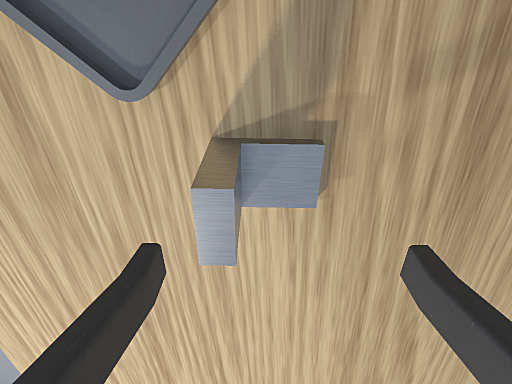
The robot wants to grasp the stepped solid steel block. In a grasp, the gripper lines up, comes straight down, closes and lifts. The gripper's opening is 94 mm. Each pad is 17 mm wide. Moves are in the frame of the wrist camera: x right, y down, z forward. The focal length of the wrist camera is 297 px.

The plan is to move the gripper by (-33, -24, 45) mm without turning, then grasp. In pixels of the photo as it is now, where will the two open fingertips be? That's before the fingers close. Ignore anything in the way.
(128, 196) and (301, 197)

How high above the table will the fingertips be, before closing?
66 mm

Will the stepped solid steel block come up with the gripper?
Yes.

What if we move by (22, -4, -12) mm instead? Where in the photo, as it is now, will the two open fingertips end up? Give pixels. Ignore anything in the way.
(216, 257) and (484, 259)

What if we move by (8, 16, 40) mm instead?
(203, 272) and (381, 274)

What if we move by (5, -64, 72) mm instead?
(206, 133) and (354, 133)

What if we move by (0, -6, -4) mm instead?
(160, 245) and (409, 246)
